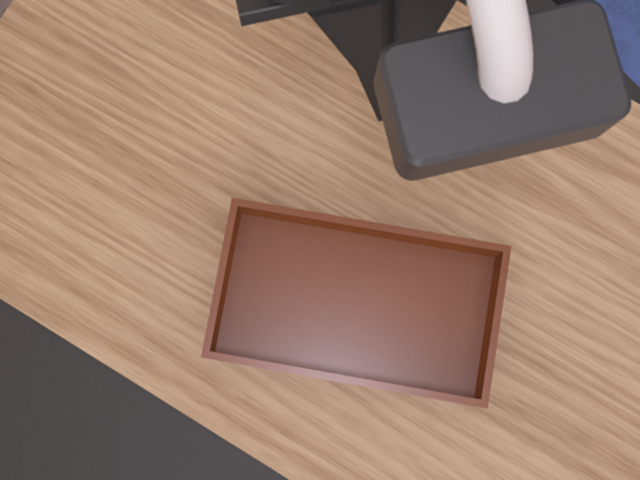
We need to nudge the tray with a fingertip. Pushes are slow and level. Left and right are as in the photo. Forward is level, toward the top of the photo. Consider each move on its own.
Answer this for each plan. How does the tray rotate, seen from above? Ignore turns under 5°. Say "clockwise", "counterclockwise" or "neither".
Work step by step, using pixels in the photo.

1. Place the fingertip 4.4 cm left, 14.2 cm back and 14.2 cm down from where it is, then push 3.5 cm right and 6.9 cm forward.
Center of mass: [356, 303]
Path: [287, 442] to [351, 312]
The line of the push goes through the center of mass.
That leaves almost no lever to turn it.
Answer: neither

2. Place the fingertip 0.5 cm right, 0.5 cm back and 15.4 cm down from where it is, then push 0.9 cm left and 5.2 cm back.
Center of mass: [356, 303]
Path: [376, 194] to [360, 285]
Looking along the push, its line passes 0.1 cm left of the center of mass.
That leaves almost no lever to turn it.
Answer: neither
